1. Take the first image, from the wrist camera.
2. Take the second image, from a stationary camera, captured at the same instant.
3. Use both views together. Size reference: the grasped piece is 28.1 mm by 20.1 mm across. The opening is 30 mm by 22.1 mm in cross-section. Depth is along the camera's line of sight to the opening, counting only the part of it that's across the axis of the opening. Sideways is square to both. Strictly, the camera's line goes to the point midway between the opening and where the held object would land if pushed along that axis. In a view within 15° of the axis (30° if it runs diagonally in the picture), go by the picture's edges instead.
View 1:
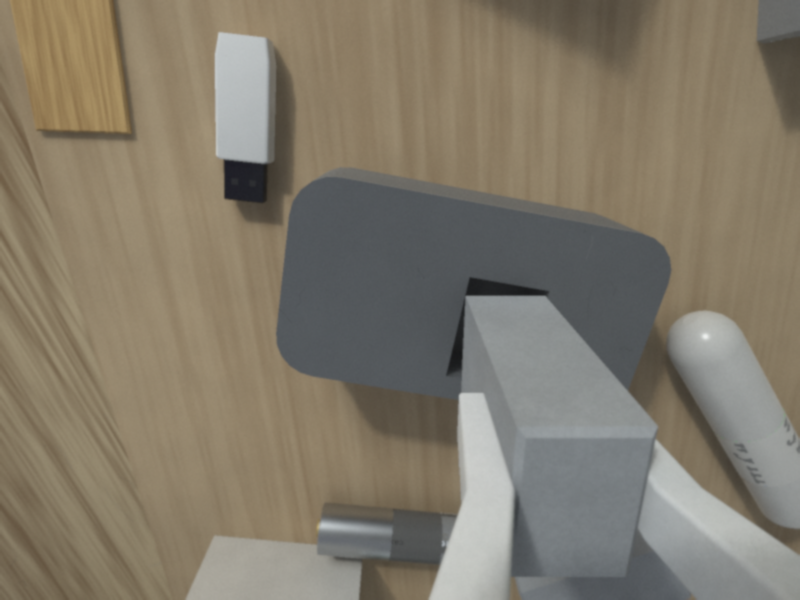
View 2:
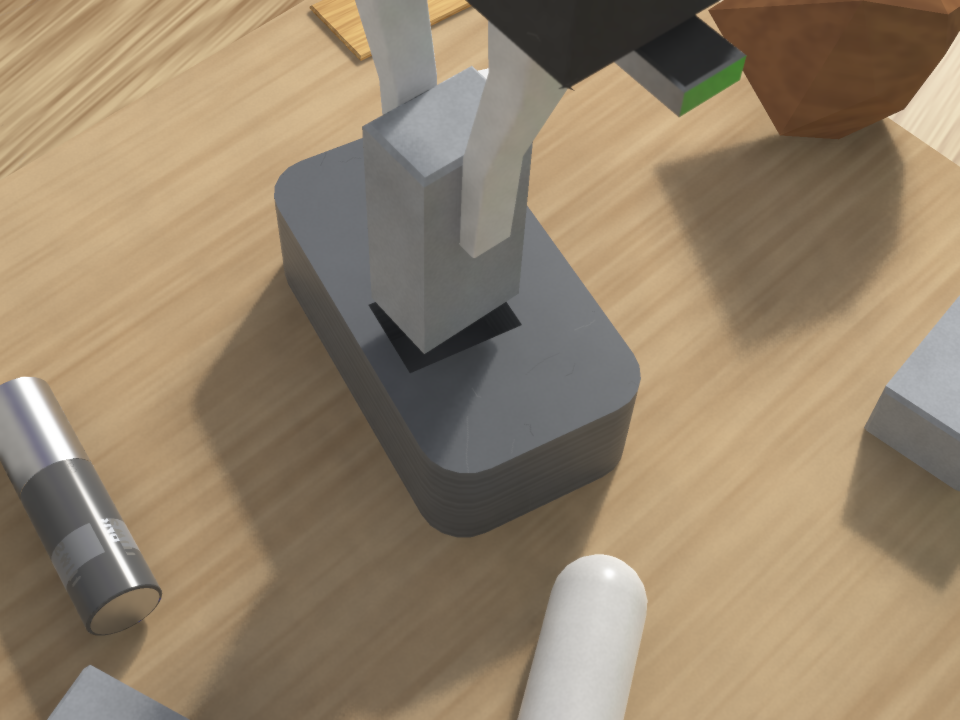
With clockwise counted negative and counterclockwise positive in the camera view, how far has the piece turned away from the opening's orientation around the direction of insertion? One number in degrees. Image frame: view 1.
+10°

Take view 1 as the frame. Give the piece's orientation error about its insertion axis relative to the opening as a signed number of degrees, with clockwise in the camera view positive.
-10°

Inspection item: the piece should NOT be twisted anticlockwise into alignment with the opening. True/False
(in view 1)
True
